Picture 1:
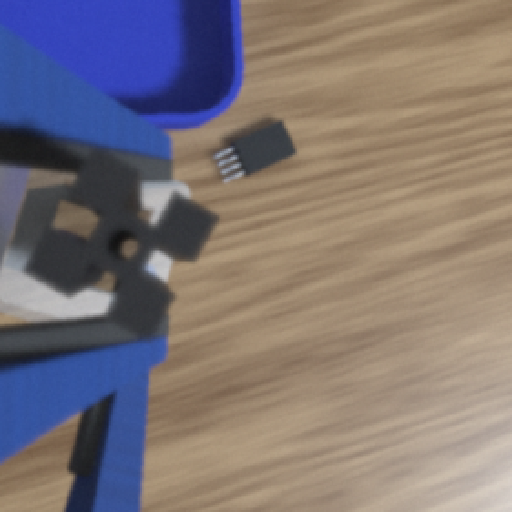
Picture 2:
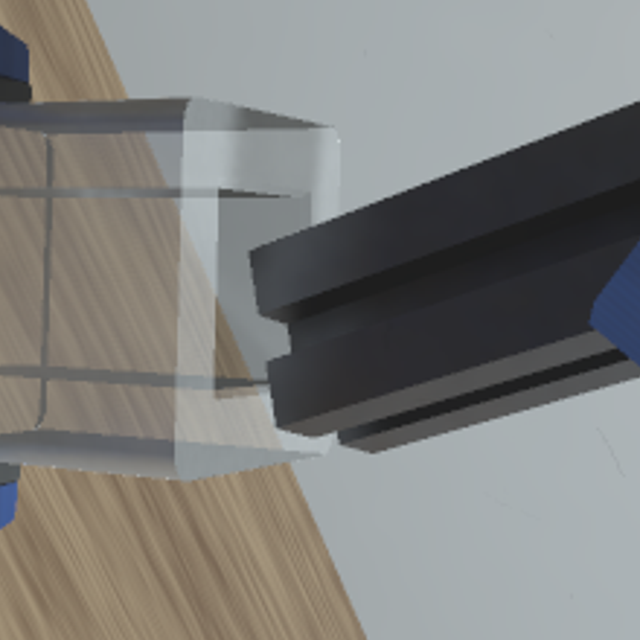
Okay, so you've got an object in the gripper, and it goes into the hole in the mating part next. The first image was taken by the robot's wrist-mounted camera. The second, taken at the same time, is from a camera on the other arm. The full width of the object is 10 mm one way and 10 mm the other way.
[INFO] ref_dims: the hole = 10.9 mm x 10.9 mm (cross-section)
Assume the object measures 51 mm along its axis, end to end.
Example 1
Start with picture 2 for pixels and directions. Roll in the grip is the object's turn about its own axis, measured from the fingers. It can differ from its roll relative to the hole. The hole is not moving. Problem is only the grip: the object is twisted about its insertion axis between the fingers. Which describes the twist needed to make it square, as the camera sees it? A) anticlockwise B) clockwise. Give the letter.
A
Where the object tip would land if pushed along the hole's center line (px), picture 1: [123, 248]
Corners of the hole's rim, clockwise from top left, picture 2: [222, 187], [308, 198], [303, 382], [217, 390]
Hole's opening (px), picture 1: [96, 240]
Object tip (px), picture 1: [131, 249]
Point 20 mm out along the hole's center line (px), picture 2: [626, 301]
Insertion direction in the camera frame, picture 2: [-0.85, -0.01, 0.52]

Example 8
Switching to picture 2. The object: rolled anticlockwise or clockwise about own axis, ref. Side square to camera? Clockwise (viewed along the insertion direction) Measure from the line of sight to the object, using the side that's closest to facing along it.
Clockwise

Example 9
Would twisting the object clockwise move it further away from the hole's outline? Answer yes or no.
Yes

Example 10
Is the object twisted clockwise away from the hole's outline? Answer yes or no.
Yes

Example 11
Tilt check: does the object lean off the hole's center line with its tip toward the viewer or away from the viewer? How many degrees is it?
5° away

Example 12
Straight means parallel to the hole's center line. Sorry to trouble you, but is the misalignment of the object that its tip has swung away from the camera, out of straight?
Yes
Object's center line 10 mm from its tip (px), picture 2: [473, 300]
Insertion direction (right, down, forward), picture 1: [-0.42, 0.00, 0.91]
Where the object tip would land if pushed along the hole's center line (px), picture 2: [263, 351]
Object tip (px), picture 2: [312, 354]

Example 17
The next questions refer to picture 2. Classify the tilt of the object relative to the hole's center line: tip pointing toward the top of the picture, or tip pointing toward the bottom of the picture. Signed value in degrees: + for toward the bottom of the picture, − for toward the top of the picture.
19

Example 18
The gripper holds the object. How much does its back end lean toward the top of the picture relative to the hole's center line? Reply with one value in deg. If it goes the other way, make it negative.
19
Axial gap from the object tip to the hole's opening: 3.0 mm
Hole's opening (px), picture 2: [265, 289]
